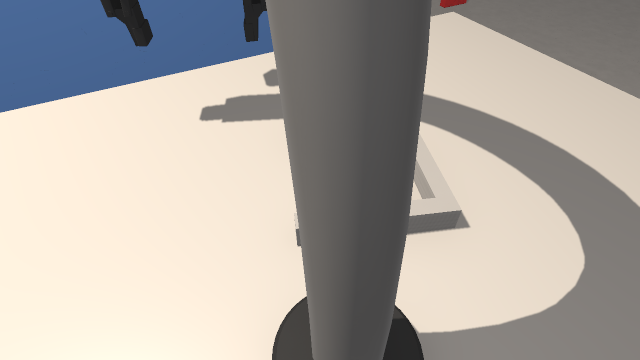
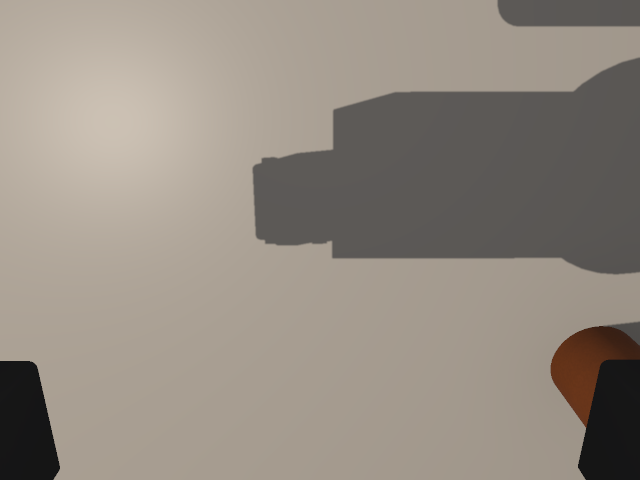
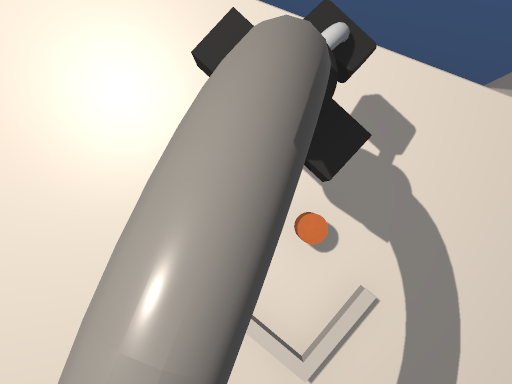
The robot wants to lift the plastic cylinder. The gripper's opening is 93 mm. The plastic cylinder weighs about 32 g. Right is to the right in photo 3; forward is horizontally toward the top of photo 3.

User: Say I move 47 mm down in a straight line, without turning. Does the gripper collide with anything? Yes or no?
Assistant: No
